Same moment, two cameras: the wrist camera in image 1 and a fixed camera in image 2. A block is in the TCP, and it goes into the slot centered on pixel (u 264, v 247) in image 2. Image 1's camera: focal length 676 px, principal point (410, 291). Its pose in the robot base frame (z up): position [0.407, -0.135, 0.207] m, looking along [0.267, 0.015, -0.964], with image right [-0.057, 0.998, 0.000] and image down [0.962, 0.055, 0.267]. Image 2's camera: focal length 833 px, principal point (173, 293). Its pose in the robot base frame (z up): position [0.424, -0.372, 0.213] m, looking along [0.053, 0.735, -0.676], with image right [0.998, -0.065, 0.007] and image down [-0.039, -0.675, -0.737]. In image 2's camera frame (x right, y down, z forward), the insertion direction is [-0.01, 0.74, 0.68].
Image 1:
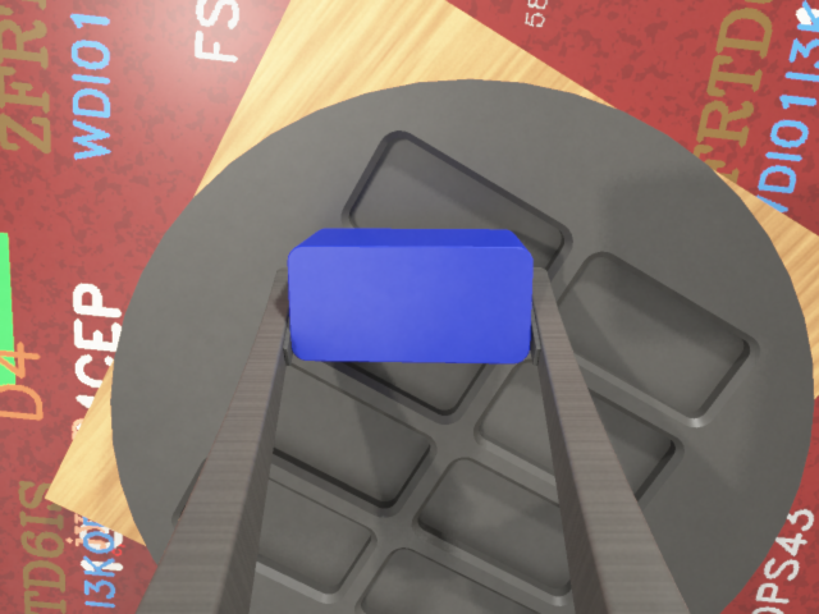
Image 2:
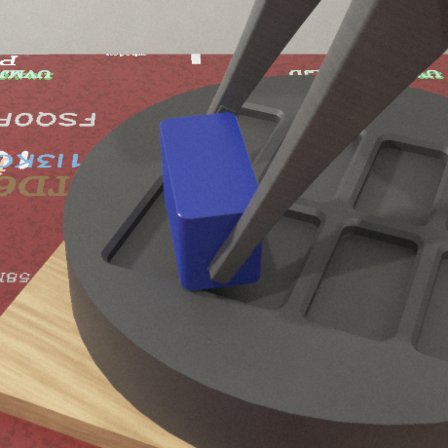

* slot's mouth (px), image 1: (391, 339)
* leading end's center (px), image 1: (414, 278)
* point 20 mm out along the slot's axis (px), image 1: (389, 364)
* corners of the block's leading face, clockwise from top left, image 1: (312, 228), (518, 229), (514, 327), (315, 325)
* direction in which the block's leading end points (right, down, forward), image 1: [0.04, -0.21, 0.98]
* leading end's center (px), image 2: (209, 233)
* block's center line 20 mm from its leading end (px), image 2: (209, 190)
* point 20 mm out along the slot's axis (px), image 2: (269, 204)
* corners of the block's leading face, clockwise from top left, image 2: (163, 190), (233, 182), (262, 282), (182, 292)
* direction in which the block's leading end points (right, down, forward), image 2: [0.04, 0.70, 0.71]
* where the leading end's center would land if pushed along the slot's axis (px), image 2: (209, 240)
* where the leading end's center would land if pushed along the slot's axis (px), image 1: (414, 275)
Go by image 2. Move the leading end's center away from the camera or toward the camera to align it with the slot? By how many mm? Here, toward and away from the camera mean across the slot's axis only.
2.2 mm toward
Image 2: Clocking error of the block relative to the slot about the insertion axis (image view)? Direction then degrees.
CCW 30.2 deg
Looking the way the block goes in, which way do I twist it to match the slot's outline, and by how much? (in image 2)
Clockwise, 30.2°
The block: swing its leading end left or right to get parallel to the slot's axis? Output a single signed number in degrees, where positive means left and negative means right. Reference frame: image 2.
2.5
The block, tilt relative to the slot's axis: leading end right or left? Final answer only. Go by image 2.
right
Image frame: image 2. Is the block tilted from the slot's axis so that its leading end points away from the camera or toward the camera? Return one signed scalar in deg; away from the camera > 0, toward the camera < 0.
3.1
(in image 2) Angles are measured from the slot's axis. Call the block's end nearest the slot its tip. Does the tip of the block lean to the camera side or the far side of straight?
It leans to the far side, by 3.1°.
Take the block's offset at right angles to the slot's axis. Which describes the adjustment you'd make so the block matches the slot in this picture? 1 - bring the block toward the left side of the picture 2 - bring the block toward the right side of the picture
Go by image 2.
2
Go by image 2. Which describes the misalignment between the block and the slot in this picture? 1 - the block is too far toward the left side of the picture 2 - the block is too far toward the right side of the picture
1
